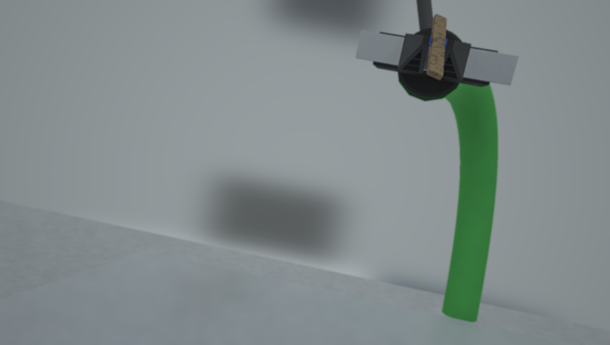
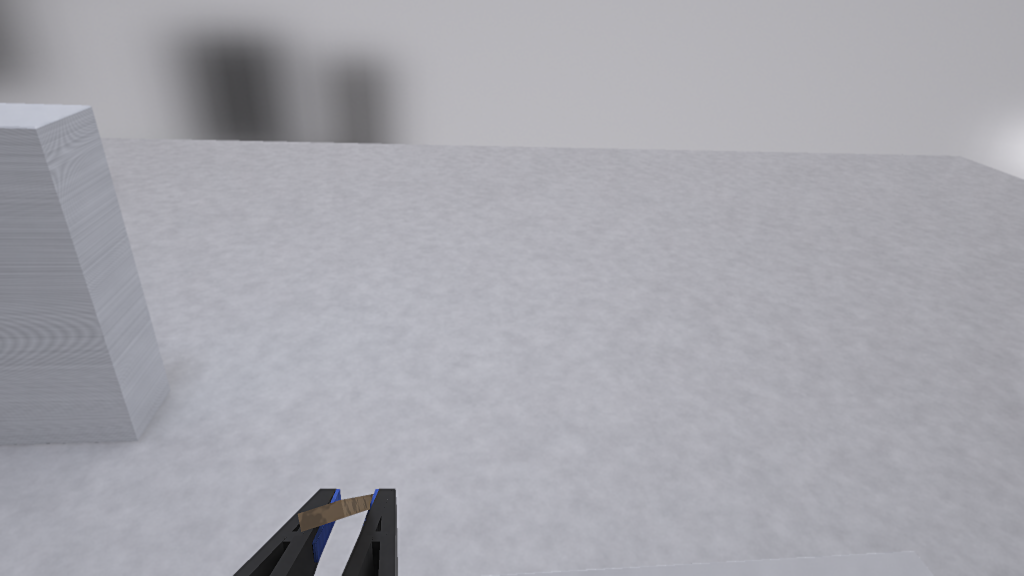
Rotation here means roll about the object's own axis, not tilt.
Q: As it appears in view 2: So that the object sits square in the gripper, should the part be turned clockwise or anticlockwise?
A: Clockwise

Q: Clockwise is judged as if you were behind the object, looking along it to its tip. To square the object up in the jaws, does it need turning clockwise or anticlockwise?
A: Clockwise

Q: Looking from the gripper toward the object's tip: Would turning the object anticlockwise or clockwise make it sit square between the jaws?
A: Clockwise

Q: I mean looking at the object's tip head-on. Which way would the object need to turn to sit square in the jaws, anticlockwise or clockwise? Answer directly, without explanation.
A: Anticlockwise
